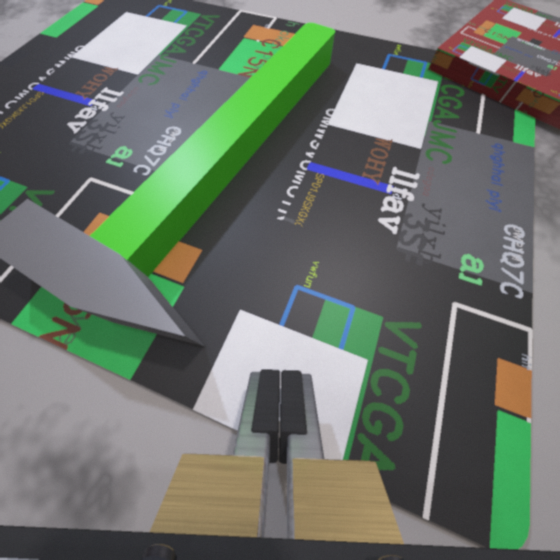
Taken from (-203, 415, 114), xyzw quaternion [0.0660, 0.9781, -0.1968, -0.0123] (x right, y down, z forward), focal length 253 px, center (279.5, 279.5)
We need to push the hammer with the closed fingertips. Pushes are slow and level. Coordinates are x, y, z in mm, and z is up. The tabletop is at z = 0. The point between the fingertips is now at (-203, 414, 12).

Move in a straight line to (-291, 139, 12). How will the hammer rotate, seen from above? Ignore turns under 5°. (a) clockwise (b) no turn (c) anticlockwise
b

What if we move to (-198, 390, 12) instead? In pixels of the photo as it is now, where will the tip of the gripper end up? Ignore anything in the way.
(260, 323)

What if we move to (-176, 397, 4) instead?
(211, 351)

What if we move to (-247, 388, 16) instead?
(378, 300)
